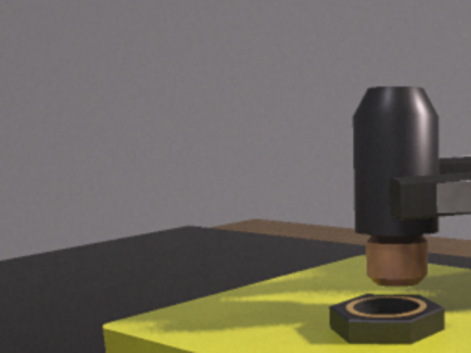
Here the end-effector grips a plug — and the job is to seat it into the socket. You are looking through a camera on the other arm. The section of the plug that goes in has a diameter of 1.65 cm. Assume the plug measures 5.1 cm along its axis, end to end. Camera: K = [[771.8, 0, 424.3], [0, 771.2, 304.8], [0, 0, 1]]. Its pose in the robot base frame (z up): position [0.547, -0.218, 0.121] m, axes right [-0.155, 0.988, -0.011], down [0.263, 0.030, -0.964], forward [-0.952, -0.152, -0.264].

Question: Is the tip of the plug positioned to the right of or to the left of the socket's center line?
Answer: right
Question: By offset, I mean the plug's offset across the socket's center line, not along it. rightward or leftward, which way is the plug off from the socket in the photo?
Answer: rightward
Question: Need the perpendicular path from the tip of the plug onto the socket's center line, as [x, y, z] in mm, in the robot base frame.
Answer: [16.4, 0.4, 0.0]
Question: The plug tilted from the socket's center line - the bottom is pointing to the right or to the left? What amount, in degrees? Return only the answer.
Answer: left, 1 deg
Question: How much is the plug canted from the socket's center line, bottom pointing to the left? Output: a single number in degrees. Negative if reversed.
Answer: 1
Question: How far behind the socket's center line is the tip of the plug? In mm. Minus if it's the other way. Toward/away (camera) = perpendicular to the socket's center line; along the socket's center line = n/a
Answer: 16
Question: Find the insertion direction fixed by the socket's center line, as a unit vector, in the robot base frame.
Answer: [0.00, 0.00, -1.00]
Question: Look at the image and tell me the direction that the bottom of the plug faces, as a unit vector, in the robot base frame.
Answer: [0.08, 0.00, -1.00]
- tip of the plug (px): (397, 283)
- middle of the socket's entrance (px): (386, 306)
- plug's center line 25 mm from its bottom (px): (396, 190)
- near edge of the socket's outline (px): (386, 315)
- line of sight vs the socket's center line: 75 deg
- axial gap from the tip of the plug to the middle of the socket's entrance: 2 mm
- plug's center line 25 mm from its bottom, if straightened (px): (395, 190)
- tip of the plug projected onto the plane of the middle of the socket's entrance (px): (397, 290)
